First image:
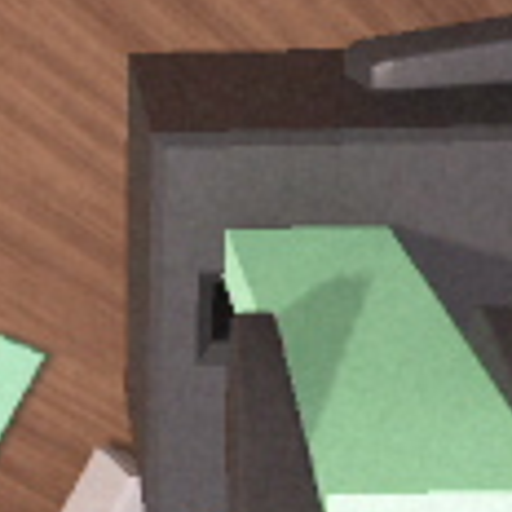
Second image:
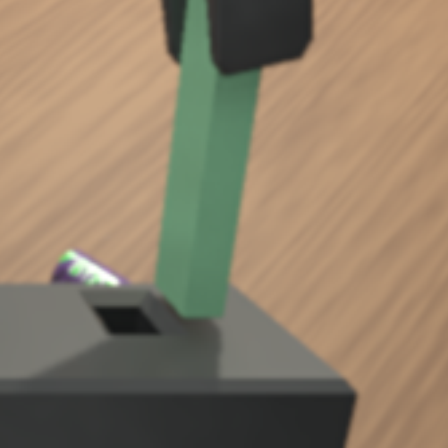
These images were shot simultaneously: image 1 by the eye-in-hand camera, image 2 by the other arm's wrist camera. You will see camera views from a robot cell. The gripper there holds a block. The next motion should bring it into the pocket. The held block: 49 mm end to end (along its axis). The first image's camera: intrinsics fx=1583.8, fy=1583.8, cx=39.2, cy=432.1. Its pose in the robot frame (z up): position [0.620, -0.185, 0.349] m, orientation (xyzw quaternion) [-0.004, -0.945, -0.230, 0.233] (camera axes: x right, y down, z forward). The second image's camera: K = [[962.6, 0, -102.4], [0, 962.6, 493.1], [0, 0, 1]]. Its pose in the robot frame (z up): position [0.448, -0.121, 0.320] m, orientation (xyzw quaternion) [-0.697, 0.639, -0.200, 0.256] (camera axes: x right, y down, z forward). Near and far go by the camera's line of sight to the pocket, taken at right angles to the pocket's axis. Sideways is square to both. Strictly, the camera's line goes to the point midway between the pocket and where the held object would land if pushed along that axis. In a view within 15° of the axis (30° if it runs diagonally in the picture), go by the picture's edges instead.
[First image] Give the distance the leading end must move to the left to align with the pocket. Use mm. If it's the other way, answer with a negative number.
2.7
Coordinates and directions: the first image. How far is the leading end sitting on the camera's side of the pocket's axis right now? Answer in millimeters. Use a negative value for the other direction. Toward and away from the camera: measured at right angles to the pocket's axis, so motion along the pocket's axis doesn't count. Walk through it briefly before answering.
The first image: leading end at (305, 251), pocket at (301, 317)
The second image: leading end at (186, 301), pocket at (129, 310)
Let g be the gap along the axis, d the offset away from the first image's camera, and s the offset to the right in the first image
s ≈ 2.7 mm
In the first image it looks -5.1 mm out along the axis: 0.41 g + 0.91 d - 0.02 s = -5.1
In the second image it looks 1.5 mm out along the axis: 0.96 g - 0.18 d - 0.21 s = 1.5
Solving: g = 1.0 mm, d = -6.0 mm
=> 6.0
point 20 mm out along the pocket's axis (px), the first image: (343, 413)
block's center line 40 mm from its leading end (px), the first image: (410, 460)
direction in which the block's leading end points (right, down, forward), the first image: [-0.02, -0.44, 0.90]
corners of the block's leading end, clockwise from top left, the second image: (153, 285), (189, 285), (223, 319), (182, 319)
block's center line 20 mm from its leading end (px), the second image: (211, 118)
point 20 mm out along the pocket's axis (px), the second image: (149, 129)
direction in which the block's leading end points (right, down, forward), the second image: [0.00, 0.89, 0.45]
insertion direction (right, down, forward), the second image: [0.00, 0.89, 0.45]
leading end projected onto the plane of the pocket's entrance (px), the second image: (185, 310)
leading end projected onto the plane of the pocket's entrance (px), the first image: (303, 247)
